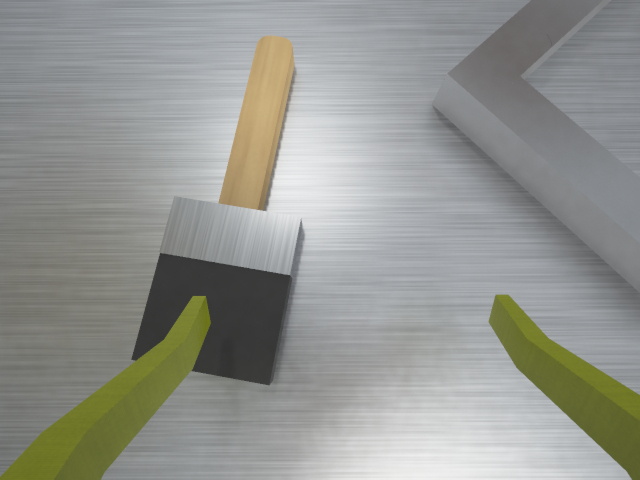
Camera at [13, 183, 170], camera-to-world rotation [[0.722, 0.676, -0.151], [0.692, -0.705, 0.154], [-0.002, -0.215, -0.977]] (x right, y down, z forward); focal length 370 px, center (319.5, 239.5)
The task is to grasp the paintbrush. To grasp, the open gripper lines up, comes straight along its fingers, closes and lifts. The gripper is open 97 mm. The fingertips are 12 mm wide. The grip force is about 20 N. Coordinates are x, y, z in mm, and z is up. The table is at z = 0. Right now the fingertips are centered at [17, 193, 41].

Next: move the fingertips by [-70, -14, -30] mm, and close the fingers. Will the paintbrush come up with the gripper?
Yes.

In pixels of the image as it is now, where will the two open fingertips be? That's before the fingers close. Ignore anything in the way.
[99, 224] and [316, 223]

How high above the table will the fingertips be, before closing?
11 mm

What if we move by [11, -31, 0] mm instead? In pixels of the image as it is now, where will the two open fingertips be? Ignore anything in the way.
[161, 405] and [459, 403]
